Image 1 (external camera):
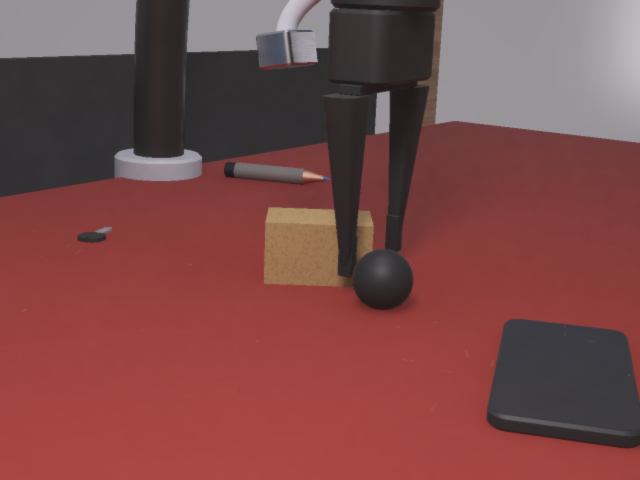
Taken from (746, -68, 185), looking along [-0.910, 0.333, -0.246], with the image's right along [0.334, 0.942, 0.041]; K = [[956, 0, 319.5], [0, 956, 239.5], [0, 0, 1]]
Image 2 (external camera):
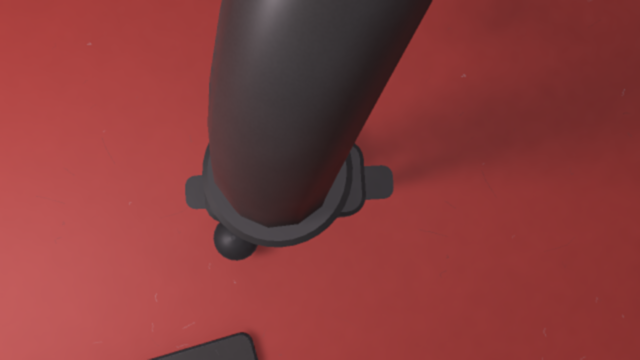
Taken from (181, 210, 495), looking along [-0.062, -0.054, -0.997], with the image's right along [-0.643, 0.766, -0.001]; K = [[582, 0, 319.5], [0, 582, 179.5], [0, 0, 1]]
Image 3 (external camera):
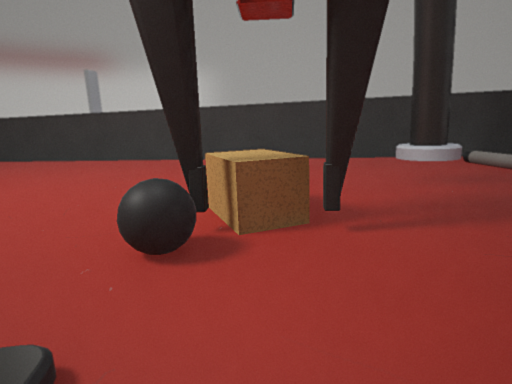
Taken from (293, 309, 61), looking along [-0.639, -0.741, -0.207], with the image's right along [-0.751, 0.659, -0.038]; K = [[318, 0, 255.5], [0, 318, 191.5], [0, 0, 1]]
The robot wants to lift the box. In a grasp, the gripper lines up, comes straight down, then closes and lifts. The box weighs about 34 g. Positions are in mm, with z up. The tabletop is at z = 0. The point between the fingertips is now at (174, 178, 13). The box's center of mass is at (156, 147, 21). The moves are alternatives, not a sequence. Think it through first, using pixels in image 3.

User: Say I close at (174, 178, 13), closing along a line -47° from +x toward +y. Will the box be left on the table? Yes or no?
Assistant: Open fingertips: (207, 210) and (323, 209)
Their height above the table: 13 mm
Way in: clear.
The fingers overlap it by 29 mm from their tips.
They meet a corner or a slope.
That's too steep for friction to hold.
Answer: Yes

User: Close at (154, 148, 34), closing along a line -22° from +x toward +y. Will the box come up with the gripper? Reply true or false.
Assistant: Open fingertips: (205, 170) and (299, 162)
Their height above the table: 34 mm
Way in: clear.
The fingers overlap it by 8 mm from their tips.
Width at the pads: 45 mm
Once gripped, the pads press on it head-on.
Weight: about 34 g
Center of mass: (252, 185), 2 mm horizontally from the middle of where it's gripped
The pads can hold that.
Answer: true

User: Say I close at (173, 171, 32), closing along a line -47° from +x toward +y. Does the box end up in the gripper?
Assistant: Open fingertips: (199, 177) and (313, 174)
Their height above the table: 32 mm
Way in: clear.
The fingers overlap it by 10 mm from their tips.
They meet a corner or a slope.
That's too steep for friction to hold.
Answer: No

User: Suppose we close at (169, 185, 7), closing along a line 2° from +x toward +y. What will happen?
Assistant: Open fingertips: (234, 234) and (314, 207)
Their height above the table: 7 mm
Way in: clear.
The fingers overlap it by 34 mm from their tips.
They meet a corner or a slope.
That's too steep for friction to hold.
Answer: It slips out as the fingers close.

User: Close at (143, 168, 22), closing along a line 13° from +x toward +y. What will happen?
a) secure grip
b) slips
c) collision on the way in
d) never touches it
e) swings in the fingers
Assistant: Open fingertips: (258, 193) and (310, 175)
Their height above the table: 22 mm
Way in: a finger hits the box at (243, 161).
Answer: c
